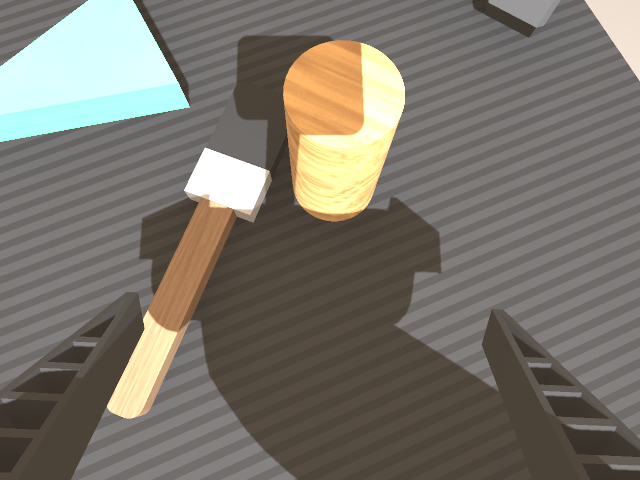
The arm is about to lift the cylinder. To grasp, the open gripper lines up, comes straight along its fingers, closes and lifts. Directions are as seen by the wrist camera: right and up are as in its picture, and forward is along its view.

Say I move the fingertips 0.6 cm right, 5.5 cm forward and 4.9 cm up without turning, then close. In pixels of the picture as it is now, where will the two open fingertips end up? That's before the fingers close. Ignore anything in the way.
[213, 161] and [451, 172]

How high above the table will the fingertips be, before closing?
7.5 cm

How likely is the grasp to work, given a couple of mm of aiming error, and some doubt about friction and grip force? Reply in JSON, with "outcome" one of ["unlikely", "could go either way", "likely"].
{"outcome": "unlikely"}

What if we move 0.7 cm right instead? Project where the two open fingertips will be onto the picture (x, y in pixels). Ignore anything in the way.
[167, 311] and [512, 327]

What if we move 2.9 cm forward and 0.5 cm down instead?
[175, 311] and [454, 324]

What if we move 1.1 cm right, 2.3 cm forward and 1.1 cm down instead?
[205, 335] and [496, 348]

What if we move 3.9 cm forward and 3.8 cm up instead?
[184, 184] and [446, 196]
